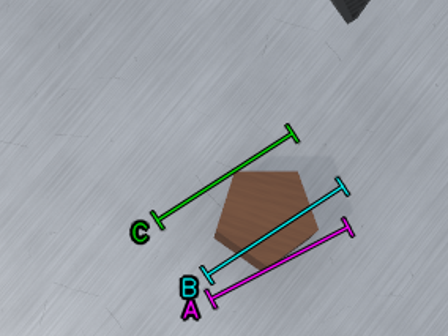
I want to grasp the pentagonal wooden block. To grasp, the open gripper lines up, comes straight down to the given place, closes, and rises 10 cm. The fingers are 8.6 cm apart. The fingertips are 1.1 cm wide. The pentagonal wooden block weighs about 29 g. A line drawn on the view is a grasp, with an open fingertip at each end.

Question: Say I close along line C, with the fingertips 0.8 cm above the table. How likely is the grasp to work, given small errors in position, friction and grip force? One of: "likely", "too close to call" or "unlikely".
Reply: unlikely
